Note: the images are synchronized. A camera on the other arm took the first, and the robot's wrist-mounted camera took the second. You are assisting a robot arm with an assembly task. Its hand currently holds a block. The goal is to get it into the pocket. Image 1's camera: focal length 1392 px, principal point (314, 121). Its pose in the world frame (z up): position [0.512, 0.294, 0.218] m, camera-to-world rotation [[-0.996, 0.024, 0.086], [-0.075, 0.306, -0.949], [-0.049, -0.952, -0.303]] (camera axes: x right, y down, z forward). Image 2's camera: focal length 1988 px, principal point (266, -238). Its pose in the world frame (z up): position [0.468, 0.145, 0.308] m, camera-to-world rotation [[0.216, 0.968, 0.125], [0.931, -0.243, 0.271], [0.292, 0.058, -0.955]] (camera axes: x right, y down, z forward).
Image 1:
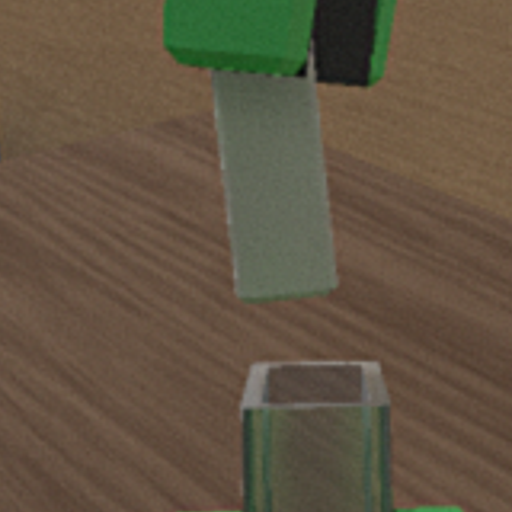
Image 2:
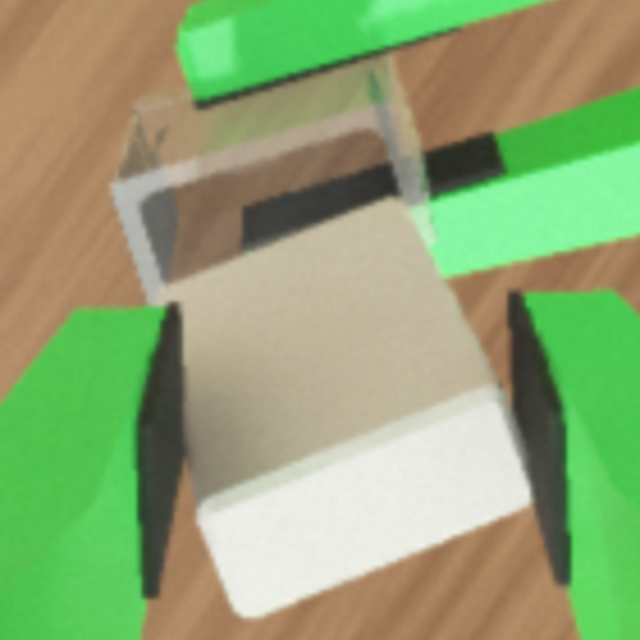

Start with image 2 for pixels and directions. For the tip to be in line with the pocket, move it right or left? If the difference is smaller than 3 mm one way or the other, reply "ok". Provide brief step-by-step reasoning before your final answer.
Tip at (295, 287), pocket at (273, 213)
Gap along the axis ≈ 10.0 mm
Pushed straight in, it lands at (295, 238)
Its miss has a component of 23.2 px right
Scale that way ≈ 12.37 px/mm
Offset = 23.2 / 12.37 = 1.9 mm
Answer: ok
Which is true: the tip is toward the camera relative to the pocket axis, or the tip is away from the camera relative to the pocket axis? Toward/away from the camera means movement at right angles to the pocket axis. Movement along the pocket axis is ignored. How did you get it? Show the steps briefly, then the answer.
Image 2: tip at (295, 287), pocket at (273, 213)
Image 1: tip at (285, 274), pocket at (315, 382)
Let g be the gap along the axis, d the offset away from image 2's camera, and s the offset to the right in image 2
s ≈ 1.9 mm
In image 2 it looks 5.4 mm out along the axis: 0.35 g + 0.94 d - 0.02 s = 5.4
In image 1 it looks 9.7 mm out along the axis: 0.99 g + 0.06 d - 0.16 s = 9.7
Solving: g = 10.0 mm, d = 2.1 mm
Answer: away
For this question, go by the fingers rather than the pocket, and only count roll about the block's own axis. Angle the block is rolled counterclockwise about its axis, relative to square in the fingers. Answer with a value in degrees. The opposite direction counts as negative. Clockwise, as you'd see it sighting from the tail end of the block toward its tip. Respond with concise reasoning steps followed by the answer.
Across its tip, its midline runs from (179, 333) to (409, 241)
Square in the fingers, that would run from (172, 300) to (415, 274)
So it's rolled about 17° counterclockwise
Answer: +17
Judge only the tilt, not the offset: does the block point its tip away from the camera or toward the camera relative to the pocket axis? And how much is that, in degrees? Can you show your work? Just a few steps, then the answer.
Tip at (295, 287)
30 mm back along its center line: (368, 498)
If it were straight, that would be at (291, 481)
The difference has a component of 16.5 px away from the camera
At about 15.44 px/mm, that's 16.5 / 15.44 = 1.1 mm
Its tail end leans asin(1.1 / 30) = 2° that way, so its tip points toward the camera
Answer: toward, 2°
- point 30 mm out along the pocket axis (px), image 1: (307, 55)
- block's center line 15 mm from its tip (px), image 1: (266, 112)
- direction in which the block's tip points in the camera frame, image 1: [0.11, 0.99, 0.12]
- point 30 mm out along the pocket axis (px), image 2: (265, 376)
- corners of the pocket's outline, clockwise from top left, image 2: (134, 197), (379, 124), (413, 230), (169, 302)
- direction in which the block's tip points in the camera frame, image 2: [-0.14, -0.17, 0.98]
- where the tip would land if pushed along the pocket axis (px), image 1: (287, 385)
